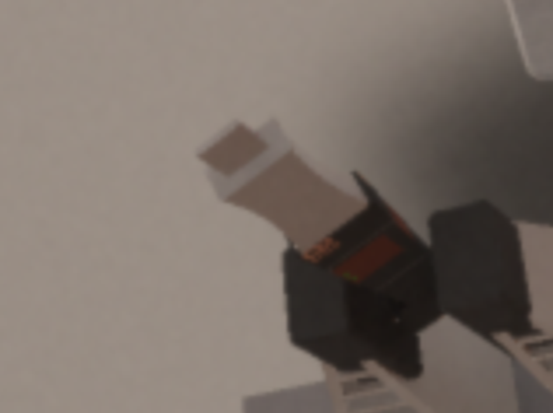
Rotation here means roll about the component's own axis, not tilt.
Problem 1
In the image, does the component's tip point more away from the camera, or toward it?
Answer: toward
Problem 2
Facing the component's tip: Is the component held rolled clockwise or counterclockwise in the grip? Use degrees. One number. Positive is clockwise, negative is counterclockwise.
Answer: -23
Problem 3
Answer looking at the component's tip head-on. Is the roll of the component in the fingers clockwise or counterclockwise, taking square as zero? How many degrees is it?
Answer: 23 degrees counterclockwise
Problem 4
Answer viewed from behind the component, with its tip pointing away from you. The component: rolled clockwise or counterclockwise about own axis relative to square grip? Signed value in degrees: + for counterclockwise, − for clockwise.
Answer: -23
